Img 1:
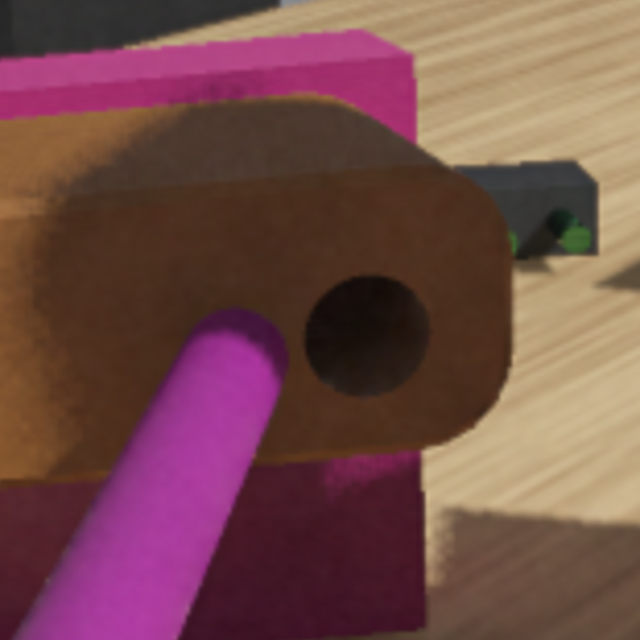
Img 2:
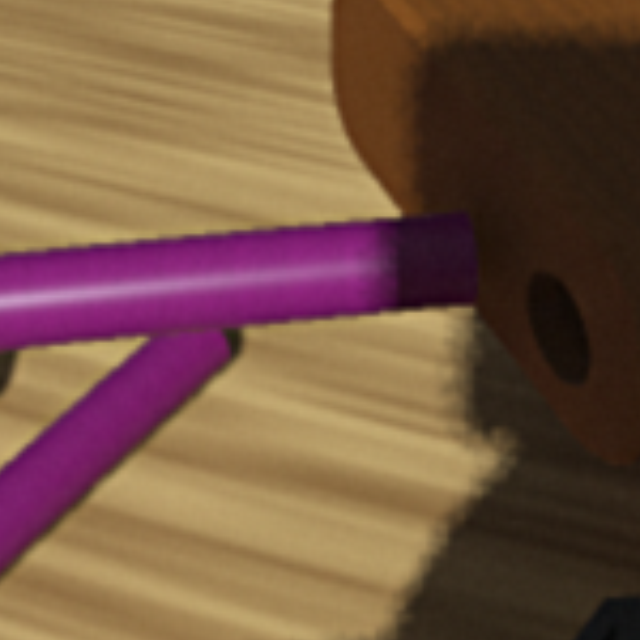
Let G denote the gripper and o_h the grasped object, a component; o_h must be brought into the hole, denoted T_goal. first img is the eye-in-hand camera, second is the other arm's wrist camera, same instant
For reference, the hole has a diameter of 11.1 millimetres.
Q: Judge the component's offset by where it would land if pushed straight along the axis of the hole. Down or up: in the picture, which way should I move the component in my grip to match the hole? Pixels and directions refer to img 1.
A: up

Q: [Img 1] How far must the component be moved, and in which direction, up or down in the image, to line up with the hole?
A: 1.2 mm up
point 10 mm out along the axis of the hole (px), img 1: (396, 366)
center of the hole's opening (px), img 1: (367, 336)
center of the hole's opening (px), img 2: (557, 328)
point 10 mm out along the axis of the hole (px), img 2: (460, 364)
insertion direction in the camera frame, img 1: [-0.02, -0.26, 0.96]

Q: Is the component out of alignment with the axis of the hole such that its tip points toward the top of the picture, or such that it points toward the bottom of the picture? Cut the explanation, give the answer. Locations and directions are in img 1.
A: up
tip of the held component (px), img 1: (235, 358)
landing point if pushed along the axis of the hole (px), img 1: (230, 351)
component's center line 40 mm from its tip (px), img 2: (42, 298)
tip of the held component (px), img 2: (468, 258)
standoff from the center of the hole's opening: 2.6 mm

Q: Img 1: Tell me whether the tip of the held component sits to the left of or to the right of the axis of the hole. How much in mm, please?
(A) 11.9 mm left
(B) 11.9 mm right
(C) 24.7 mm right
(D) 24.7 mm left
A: A

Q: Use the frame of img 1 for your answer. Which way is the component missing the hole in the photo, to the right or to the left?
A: It's missing it to the left.
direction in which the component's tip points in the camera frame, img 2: [0.96, -0.10, 0.26]
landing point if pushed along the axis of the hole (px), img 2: (492, 250)

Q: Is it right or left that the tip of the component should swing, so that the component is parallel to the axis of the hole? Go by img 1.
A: left

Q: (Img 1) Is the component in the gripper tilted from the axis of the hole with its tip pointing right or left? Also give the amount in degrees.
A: right, 18°

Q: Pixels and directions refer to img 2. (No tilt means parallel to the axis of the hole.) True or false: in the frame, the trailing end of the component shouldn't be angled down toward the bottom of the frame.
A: False
